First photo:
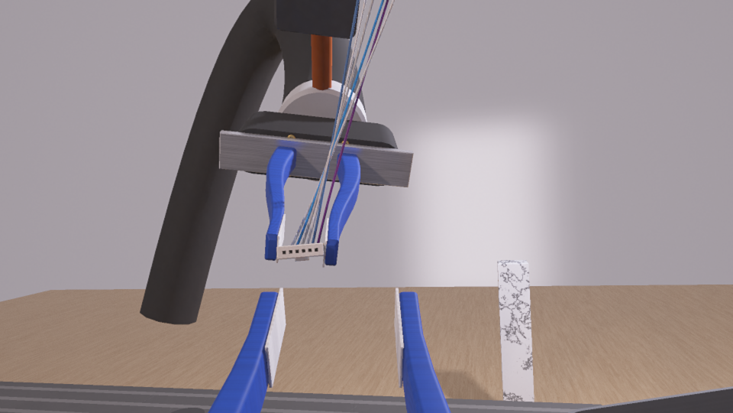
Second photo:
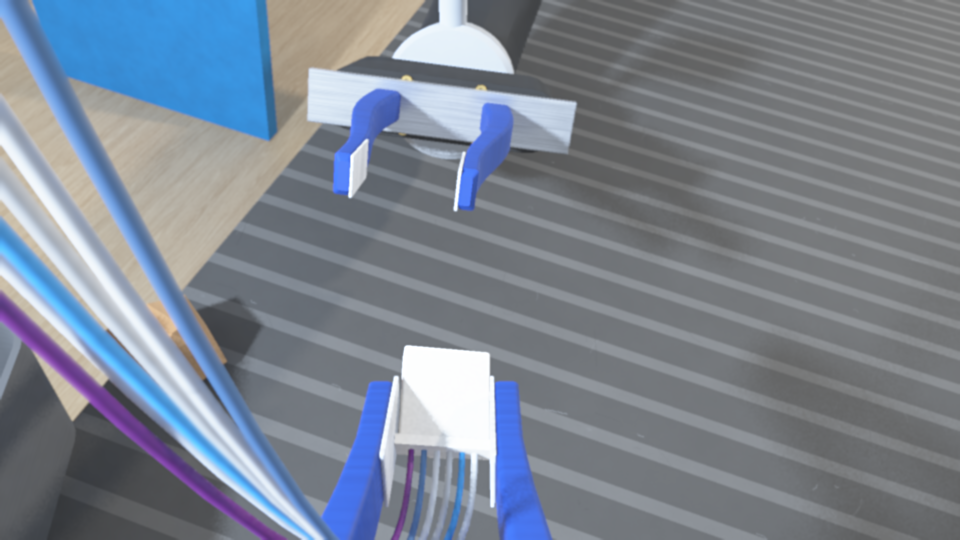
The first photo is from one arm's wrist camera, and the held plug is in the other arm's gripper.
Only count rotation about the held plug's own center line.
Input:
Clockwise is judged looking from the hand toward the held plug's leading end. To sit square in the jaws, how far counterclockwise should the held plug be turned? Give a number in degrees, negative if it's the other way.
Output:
+10
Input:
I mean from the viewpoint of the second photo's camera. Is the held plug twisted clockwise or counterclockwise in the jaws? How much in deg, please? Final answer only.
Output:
10° clockwise
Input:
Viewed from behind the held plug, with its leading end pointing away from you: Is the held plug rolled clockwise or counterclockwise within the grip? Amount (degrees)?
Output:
10° clockwise
